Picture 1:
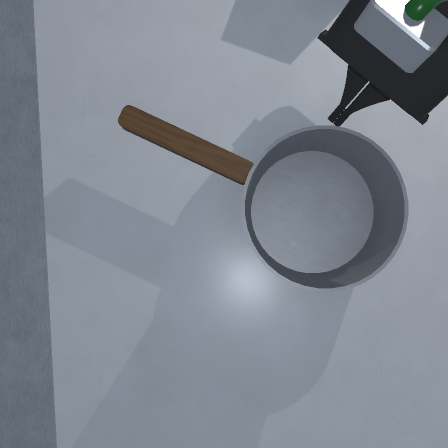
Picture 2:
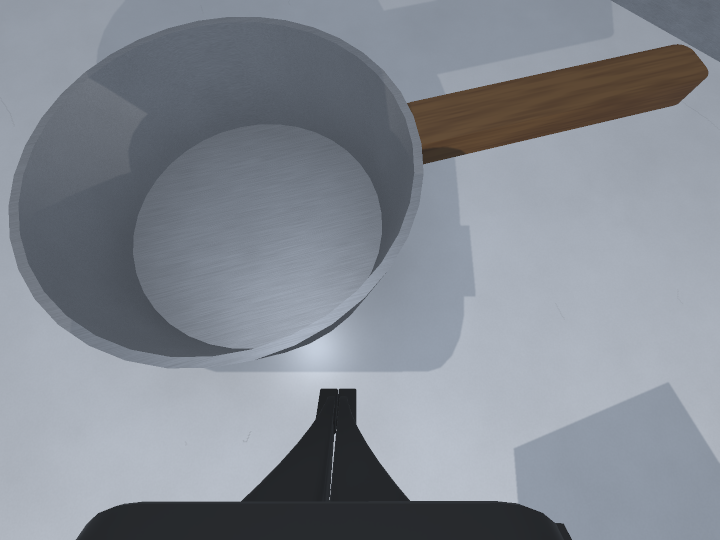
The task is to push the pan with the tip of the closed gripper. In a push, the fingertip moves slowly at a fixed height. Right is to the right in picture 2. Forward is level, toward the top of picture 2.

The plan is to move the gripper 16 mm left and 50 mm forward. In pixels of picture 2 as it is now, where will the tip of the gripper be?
(307, 282)

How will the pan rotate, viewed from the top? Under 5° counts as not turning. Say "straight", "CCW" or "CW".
straight

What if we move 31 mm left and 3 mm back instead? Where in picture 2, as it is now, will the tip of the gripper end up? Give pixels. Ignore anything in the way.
(265, 402)

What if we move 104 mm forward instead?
(342, 182)

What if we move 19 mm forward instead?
(339, 348)

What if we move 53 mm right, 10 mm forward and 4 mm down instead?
(458, 371)
